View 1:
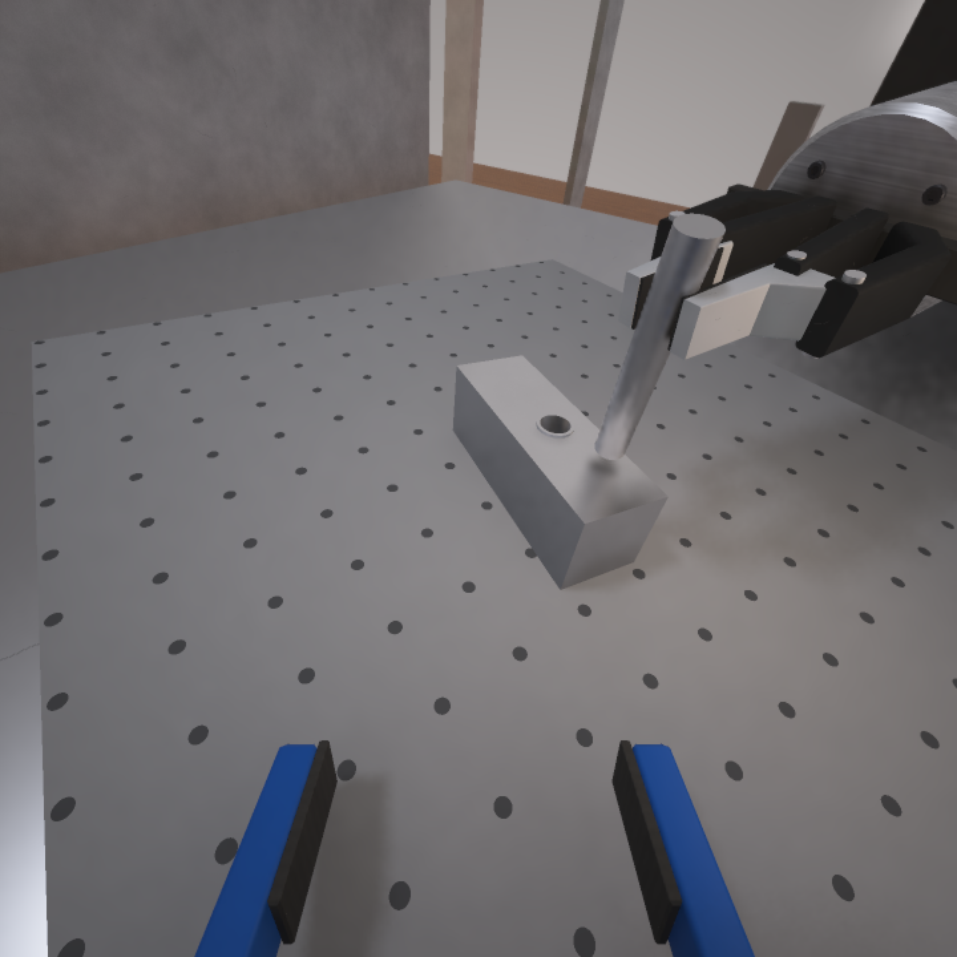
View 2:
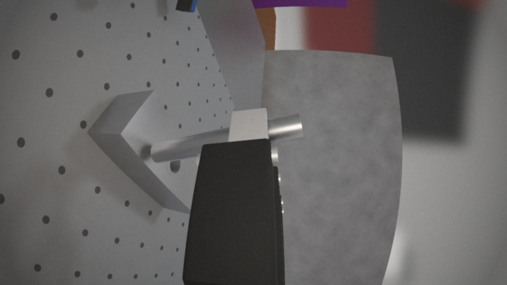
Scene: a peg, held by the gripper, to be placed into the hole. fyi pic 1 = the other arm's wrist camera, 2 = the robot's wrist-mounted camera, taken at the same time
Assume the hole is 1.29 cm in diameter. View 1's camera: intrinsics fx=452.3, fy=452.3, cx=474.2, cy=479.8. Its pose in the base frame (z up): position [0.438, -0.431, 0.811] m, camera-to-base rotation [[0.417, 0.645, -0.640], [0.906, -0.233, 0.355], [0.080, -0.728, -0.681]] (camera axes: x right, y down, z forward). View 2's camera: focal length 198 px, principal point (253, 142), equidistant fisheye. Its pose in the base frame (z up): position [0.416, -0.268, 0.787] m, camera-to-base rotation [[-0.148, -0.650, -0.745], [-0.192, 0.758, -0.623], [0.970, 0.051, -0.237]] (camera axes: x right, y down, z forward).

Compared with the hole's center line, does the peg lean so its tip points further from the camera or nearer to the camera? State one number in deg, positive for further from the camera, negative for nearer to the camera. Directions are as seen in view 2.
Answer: 3
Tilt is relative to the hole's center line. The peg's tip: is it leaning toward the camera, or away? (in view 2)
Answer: away
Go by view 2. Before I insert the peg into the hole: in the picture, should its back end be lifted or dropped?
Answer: Dropped
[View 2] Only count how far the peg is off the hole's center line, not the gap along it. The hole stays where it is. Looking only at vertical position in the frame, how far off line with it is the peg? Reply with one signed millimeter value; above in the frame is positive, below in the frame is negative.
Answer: +5.5 mm
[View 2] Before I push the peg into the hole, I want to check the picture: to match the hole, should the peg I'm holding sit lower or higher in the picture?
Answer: lower
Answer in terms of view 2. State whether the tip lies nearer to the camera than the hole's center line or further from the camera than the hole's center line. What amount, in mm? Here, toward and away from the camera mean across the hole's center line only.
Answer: 25.2 mm nearer
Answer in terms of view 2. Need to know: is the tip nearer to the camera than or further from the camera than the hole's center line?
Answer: Nearer
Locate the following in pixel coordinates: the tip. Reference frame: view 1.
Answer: (610, 447)
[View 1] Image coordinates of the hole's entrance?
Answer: (555, 424)
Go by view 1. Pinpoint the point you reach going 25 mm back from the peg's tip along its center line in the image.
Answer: (628, 401)
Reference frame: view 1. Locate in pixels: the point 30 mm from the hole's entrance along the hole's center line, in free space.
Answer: (571, 358)
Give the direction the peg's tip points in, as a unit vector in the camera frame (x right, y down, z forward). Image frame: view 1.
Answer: [-0.01, 0.57, 0.82]
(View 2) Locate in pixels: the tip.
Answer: (157, 153)
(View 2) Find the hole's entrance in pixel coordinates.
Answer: (175, 164)
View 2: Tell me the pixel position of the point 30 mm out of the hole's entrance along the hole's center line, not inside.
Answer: (212, 168)
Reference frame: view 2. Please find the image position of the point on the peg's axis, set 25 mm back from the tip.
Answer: (190, 146)
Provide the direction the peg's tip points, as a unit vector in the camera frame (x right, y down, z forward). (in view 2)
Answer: [-0.95, 0.17, 0.26]
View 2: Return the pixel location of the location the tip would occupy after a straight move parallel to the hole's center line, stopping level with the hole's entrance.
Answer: (153, 153)
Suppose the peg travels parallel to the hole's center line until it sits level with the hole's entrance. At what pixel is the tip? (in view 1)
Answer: (607, 455)
